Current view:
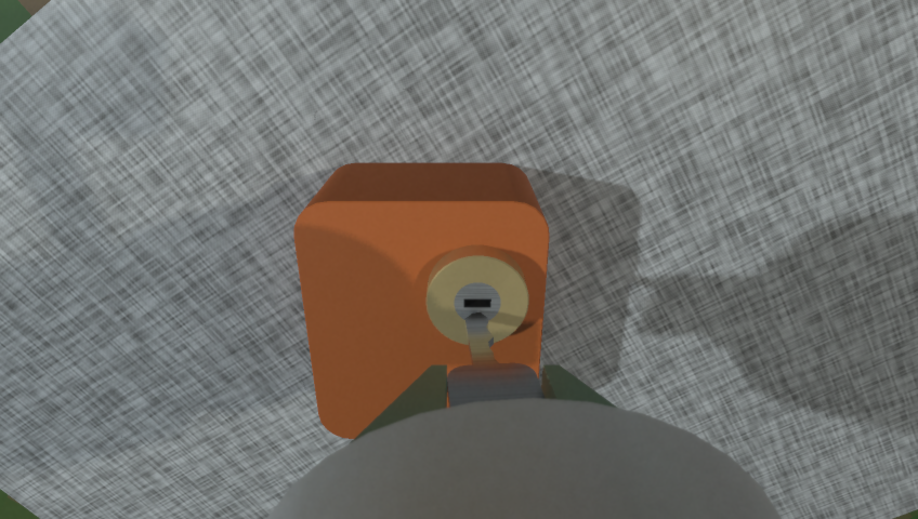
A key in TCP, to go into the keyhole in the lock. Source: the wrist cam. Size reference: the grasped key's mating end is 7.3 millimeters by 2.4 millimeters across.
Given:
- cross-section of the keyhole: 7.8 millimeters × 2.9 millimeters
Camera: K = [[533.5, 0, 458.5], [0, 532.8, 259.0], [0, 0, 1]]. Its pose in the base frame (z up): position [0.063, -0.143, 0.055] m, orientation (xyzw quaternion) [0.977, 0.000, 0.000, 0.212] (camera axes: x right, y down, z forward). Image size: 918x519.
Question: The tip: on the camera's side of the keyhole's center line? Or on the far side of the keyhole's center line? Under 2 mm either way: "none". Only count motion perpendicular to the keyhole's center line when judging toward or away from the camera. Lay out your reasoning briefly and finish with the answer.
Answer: Tip at [476, 316], keyhole at [477, 303]
Gap along the axis ≈ 1.9 mm
Pushed straight in, it lands at [476, 313]
Its miss has a component of 9.7 px away from the camera
Scale that way ≈ 3.05 px/mm
Offset = 9.7 / 3.05 = 3.2 mm
Answer: Far side

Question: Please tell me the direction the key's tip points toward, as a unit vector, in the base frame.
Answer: [-0.09, 0.00, -1.00]

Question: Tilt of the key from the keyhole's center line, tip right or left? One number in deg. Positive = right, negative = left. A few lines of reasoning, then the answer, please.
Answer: Tip at [476, 316]
30 mm back along its center line: [491, 381]
If it were straight, that would be at [480, 382]
The difference has a component of 11.1 px right
At about 4.3 px/mm, that's 11.1 / 4.3 = 2.6 mm
Its tail end leans asin(2.6 / 30) = 5° that way, so its tip points left
Answer: -5

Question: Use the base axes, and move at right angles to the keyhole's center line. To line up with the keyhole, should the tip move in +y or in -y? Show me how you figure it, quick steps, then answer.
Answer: Move right ≈ 0.4 mm, along [1.00, 0.07, 0.00]
Move away from the camera ≈ -3.2 mm, along [0.07, -1.00, 0.00]
y: 0.4 × 0.07 + -3.2 × -1.0 = 3.2 mm
Answer: +y

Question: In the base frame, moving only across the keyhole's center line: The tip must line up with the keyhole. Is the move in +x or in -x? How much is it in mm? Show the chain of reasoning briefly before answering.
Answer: Move right ≈ 0.4 mm, along [1.00, 0.07, 0.00]
Move away from the camera ≈ -3.2 mm, along [0.07, -1.00, 0.00]
x: 0.4 × 1.0 + -3.2 × 0.07 = 0.2 mm
Answer: +x, 0.2 mm

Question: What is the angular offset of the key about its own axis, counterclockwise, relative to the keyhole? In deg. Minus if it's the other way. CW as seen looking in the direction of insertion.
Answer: 0

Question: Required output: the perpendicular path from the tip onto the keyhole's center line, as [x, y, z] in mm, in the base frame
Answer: [0.2, 3.2, 0.0]

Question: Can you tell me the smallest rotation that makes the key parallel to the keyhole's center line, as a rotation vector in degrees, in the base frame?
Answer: [0, -5, 0]

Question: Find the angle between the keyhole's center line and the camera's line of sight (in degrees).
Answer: 29 degrees

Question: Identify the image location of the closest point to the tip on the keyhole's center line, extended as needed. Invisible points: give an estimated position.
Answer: [477, 306]
